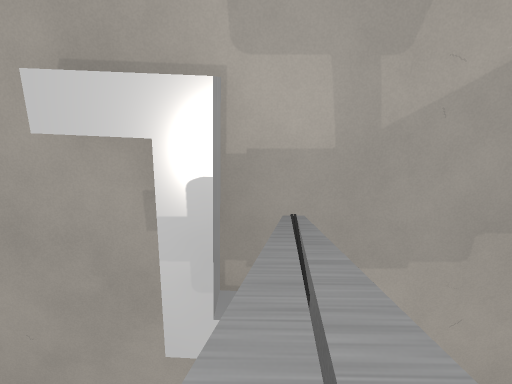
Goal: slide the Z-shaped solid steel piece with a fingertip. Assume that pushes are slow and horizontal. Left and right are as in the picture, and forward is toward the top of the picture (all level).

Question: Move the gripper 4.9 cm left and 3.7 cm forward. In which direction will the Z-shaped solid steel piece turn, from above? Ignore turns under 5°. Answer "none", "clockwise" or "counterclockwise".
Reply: counterclockwise

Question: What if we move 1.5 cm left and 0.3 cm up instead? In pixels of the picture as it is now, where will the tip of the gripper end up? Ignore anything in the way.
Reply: (249, 237)
